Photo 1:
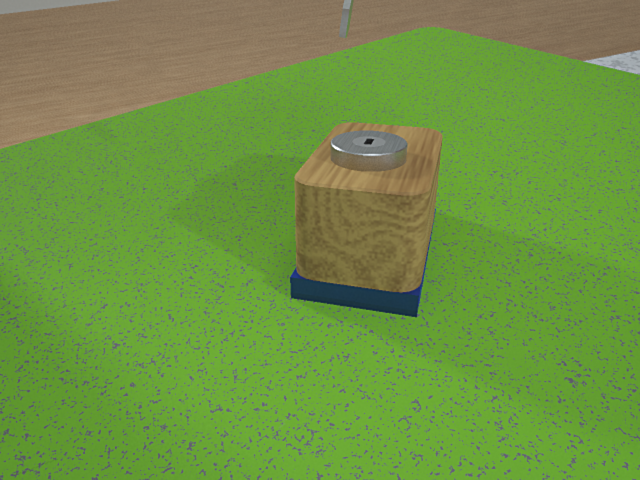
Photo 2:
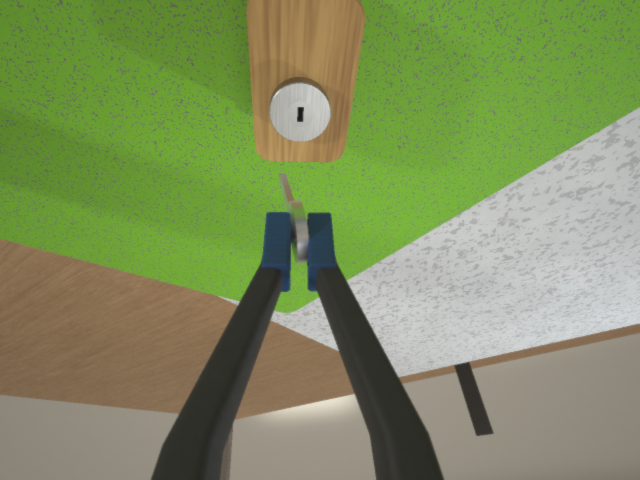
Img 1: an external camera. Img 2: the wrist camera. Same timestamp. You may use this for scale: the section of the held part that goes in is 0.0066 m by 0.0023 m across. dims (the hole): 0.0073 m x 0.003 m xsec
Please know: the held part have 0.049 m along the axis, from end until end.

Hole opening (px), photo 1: (369, 141)
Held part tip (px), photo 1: (342, 37)
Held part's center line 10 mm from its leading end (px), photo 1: (347, 6)
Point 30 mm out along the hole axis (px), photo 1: (372, 60)
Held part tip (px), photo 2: (282, 177)
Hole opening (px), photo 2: (300, 114)
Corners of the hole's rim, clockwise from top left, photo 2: (297, 106), (303, 107), (303, 121), (297, 121)
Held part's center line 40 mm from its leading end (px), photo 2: (298, 232)
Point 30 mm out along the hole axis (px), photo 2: (304, 147)
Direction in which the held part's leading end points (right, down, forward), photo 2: [-0.22, -0.58, 0.78]
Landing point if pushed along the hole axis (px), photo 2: (280, 130)
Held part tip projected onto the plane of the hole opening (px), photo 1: (340, 146)
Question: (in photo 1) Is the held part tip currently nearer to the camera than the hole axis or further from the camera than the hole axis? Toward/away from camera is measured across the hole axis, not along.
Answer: Nearer
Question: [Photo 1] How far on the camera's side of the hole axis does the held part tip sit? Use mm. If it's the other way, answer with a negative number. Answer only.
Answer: +6.6
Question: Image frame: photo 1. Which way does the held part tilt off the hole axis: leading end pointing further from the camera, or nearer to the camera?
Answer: Nearer
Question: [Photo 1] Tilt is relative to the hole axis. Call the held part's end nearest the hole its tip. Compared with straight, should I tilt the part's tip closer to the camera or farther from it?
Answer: Farther from the camera.
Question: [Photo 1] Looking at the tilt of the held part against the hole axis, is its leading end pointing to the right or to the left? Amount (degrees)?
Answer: Left, 8°
